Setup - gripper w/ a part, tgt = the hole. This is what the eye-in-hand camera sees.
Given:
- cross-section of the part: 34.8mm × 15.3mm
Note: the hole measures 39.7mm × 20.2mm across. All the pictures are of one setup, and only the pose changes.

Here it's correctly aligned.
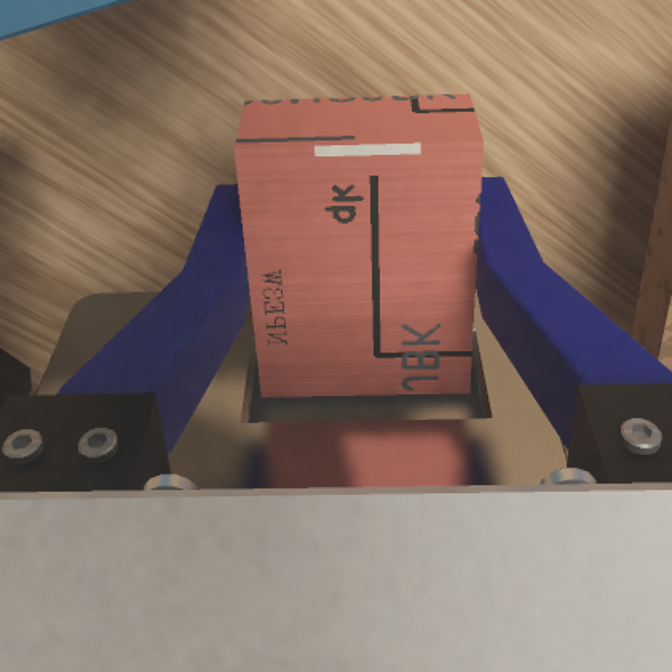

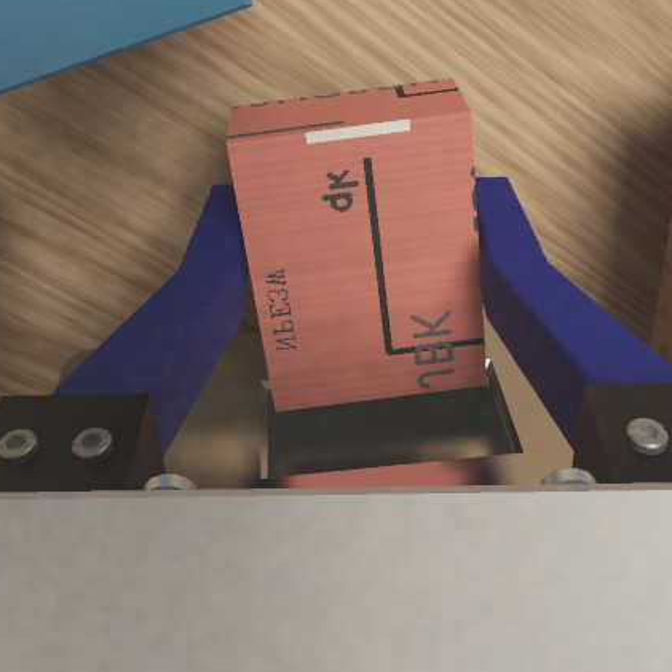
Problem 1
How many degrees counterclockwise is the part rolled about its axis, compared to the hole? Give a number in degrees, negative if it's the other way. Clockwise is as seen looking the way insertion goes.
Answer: -1
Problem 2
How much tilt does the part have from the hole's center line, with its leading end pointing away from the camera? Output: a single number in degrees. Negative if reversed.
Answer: -5
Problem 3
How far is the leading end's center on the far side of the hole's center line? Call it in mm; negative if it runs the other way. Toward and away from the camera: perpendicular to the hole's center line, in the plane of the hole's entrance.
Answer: 5.5
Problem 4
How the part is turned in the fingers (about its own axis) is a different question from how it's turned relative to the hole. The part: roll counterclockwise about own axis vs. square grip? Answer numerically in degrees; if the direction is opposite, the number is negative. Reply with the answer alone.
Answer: 4
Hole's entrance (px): [383, 414]
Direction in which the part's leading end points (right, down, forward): [0.12, 0.91, 0.41]

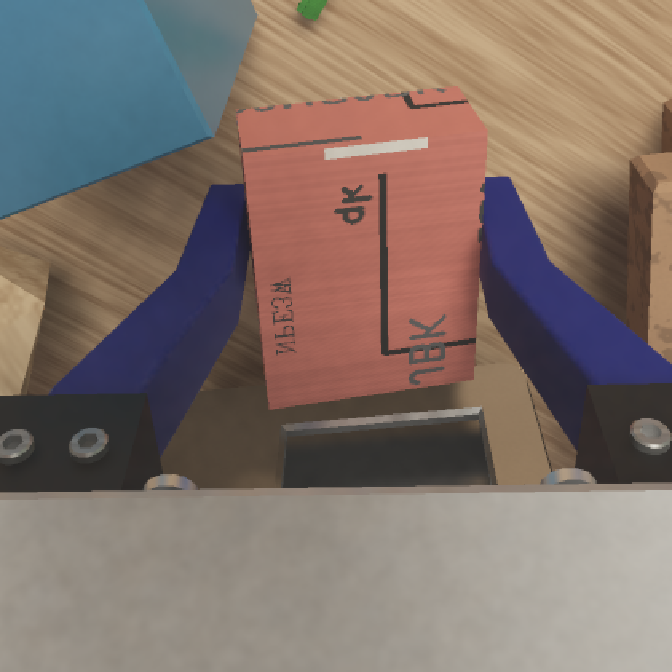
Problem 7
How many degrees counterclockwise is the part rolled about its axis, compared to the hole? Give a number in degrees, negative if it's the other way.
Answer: 10
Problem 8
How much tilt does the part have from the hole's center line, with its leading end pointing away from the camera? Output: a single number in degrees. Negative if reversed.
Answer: 5
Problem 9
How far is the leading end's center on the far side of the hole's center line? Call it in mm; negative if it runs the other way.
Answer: -6.7
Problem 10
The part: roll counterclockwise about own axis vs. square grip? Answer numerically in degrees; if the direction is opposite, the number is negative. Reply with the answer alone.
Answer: 10
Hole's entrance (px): [382, 454]
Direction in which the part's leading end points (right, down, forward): [0.04, 0.86, 0.51]
